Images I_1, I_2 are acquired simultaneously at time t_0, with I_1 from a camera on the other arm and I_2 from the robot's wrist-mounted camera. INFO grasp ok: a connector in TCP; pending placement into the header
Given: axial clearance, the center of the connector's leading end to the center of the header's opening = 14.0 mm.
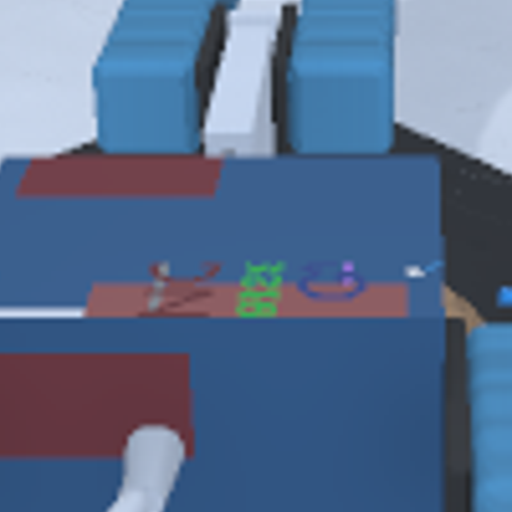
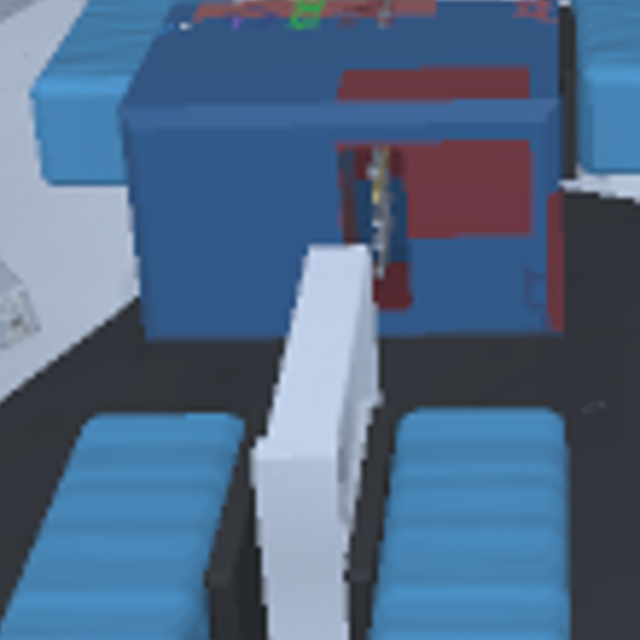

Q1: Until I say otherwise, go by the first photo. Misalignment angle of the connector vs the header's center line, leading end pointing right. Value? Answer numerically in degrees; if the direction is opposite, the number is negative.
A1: 0
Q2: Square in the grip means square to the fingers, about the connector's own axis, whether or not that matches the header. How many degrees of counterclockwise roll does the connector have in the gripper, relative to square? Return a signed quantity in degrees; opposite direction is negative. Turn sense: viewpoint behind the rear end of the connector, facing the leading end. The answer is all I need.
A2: 0
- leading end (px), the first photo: [231, 199]
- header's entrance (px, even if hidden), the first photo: [199, 262]
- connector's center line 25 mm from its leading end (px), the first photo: [252, 93]
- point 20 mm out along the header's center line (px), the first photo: [223, 160]
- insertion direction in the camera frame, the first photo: [0.00, 0.38, -0.92]
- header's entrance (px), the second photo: [375, 231]
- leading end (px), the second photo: [345, 327]
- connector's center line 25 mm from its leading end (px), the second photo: [311, 522]
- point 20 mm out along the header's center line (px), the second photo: [353, 354]
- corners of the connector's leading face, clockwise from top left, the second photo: [308, 244], [370, 243], [381, 407], [321, 408]
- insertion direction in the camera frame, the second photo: [0.01, -0.36, 0.93]
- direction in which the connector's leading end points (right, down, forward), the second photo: [0.00, -0.37, 0.93]
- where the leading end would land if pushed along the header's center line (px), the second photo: [361, 243]
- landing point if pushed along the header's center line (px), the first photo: [214, 274]
